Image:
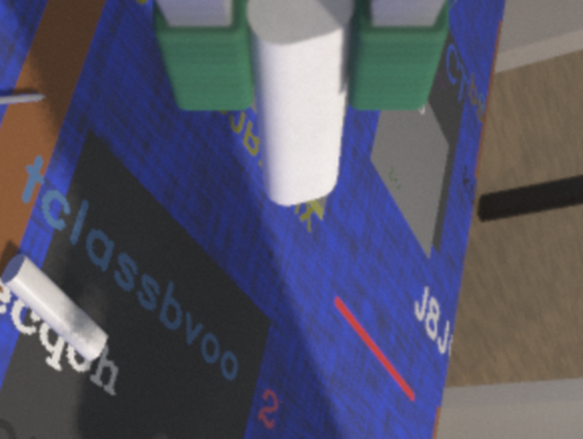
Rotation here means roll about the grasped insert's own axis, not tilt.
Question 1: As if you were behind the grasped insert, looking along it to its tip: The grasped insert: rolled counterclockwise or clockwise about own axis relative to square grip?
Counterclockwise
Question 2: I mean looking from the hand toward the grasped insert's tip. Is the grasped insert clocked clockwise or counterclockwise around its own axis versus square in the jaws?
Counterclockwise
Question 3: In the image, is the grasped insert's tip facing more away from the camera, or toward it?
Away
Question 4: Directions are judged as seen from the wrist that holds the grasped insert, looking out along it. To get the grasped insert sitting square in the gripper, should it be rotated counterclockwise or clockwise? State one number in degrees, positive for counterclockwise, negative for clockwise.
-16
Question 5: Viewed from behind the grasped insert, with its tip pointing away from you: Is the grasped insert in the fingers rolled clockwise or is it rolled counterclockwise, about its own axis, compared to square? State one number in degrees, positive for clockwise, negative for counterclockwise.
-16
